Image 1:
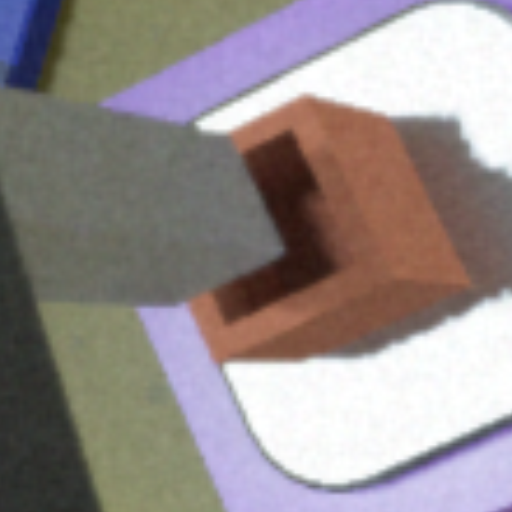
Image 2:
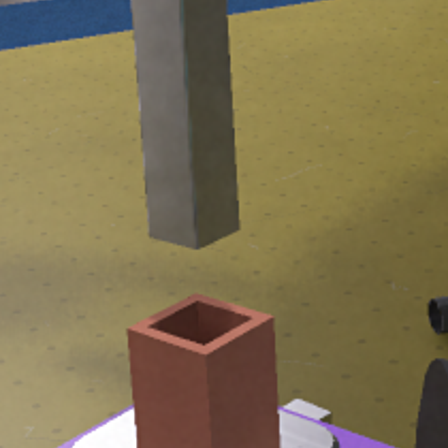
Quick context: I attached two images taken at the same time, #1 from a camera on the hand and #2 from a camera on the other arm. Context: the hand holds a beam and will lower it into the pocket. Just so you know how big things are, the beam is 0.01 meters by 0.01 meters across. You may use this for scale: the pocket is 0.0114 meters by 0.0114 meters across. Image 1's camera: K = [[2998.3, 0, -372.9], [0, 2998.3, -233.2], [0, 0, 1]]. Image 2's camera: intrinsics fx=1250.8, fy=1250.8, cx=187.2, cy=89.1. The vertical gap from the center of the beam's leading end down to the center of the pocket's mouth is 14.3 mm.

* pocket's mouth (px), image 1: (258, 227)
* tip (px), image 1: (196, 219)
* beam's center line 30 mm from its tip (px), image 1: (41, 200)
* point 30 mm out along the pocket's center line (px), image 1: (120, 210)
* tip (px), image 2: (194, 232)
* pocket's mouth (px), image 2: (200, 322)
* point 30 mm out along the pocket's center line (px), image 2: (187, 130)
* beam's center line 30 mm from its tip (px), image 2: (181, 33)
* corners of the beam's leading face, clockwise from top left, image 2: (146, 236), (191, 216), (242, 228), (197, 250)
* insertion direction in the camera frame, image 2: [0.06, 0.97, 0.24]
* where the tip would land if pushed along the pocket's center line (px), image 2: (200, 322)
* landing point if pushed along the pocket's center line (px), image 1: (258, 227)
